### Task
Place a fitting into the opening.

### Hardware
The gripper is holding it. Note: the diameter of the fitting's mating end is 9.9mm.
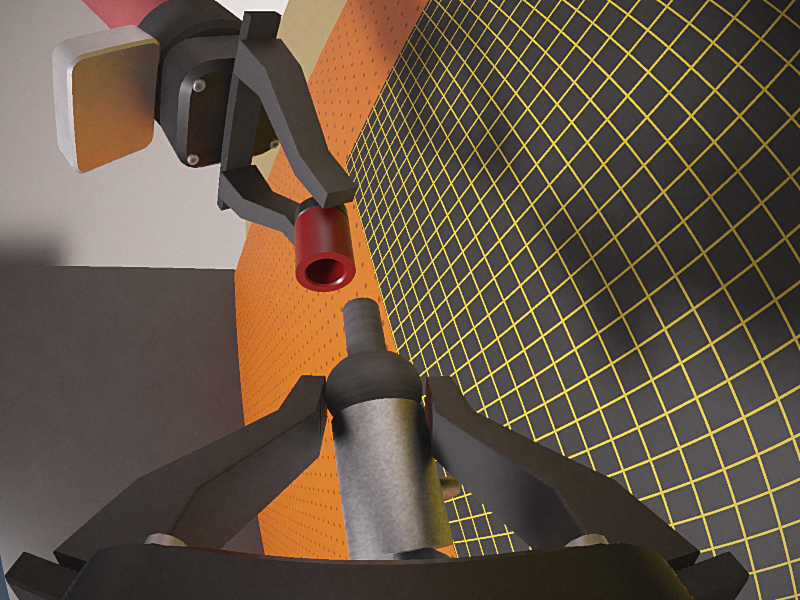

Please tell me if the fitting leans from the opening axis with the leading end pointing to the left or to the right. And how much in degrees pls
0.0 degrees
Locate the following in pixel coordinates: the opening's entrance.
(325, 273)
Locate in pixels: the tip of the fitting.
(360, 308)
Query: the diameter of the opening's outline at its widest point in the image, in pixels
39 px
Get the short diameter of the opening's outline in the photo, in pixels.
25 px
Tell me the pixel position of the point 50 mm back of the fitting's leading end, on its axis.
(391, 496)
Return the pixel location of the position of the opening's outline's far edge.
(327, 285)
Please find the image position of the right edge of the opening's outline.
(344, 270)
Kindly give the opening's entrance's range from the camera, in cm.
12.3 cm
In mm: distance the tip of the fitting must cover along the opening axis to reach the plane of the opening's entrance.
13.7 mm
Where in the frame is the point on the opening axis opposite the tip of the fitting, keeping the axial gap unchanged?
(329, 312)
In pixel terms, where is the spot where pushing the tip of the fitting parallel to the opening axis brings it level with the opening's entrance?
(354, 269)
